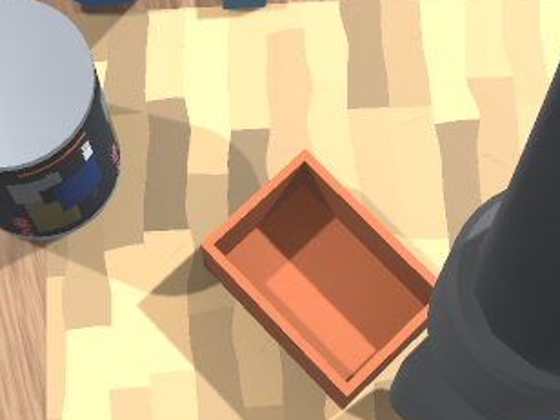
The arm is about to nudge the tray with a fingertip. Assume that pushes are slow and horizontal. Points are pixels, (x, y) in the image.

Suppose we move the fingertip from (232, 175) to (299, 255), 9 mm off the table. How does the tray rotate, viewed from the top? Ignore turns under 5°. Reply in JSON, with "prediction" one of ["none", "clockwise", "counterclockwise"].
{"prediction": "none"}
